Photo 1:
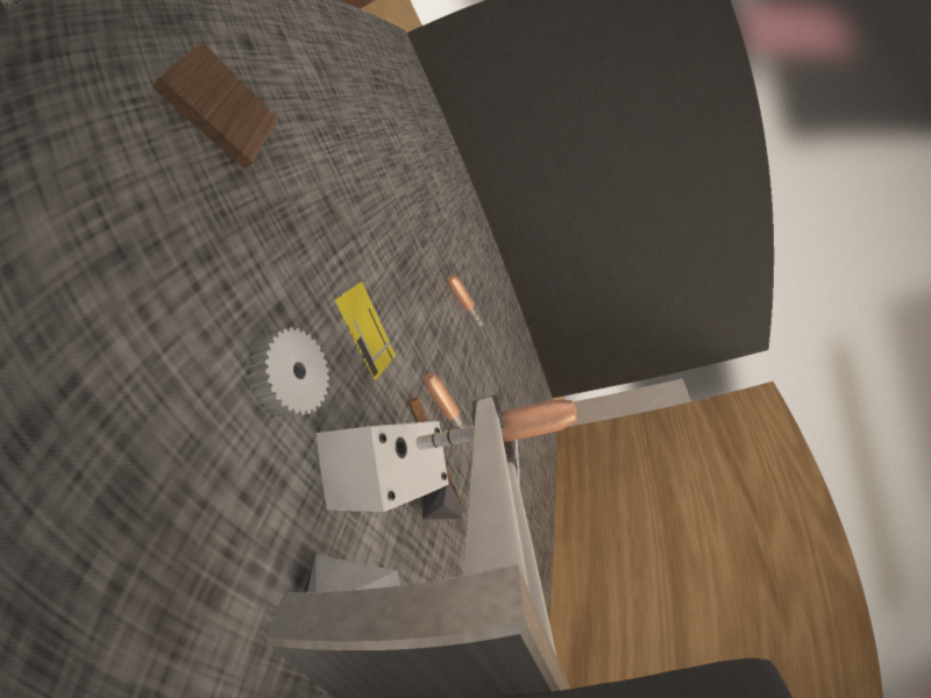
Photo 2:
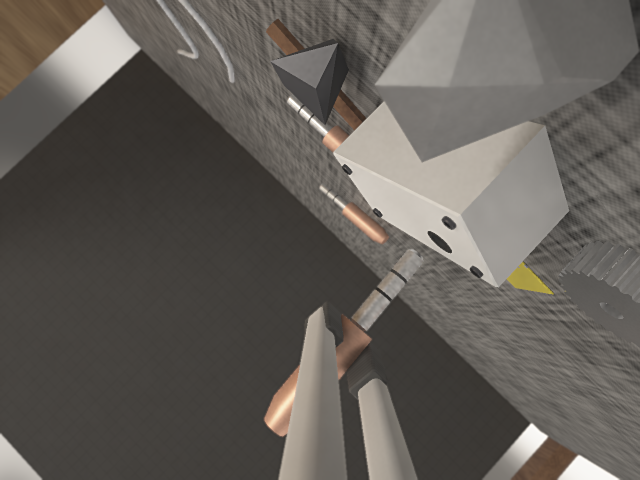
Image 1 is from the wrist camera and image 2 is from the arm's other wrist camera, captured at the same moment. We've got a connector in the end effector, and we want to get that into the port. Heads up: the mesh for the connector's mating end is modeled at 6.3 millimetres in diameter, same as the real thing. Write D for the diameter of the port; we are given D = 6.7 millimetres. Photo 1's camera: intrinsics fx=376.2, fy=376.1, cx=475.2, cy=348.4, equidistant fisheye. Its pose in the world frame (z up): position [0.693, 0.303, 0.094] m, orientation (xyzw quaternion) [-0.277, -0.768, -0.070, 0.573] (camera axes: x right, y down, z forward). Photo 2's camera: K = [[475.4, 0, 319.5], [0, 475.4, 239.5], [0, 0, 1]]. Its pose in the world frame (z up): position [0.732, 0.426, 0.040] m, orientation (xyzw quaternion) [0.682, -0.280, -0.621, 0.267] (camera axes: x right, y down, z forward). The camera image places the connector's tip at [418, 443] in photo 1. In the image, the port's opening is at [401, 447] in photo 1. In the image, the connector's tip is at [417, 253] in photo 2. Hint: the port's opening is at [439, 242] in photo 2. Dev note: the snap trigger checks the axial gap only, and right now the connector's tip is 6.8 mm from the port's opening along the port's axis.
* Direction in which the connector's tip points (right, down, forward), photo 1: [-0.89, 0.27, 0.36]
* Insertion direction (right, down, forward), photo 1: [-0.92, 0.21, 0.33]
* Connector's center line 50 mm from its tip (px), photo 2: [315, 376]
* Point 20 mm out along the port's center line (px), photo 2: [395, 288]
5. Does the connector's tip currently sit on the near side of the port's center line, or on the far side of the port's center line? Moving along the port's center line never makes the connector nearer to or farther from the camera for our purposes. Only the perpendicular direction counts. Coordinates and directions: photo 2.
Far side
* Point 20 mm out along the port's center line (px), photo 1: [441, 443]
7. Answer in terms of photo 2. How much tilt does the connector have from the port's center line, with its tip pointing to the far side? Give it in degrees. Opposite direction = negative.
-1
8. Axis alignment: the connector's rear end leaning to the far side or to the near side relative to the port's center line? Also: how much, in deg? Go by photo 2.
Far side, 1°
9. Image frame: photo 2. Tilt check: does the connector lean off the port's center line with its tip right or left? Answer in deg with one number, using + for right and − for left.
-4
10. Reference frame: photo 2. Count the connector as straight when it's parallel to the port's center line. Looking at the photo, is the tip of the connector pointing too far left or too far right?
It's pointing too far left.
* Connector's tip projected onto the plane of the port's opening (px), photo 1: [405, 445]
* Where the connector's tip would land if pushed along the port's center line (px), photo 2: [431, 238]
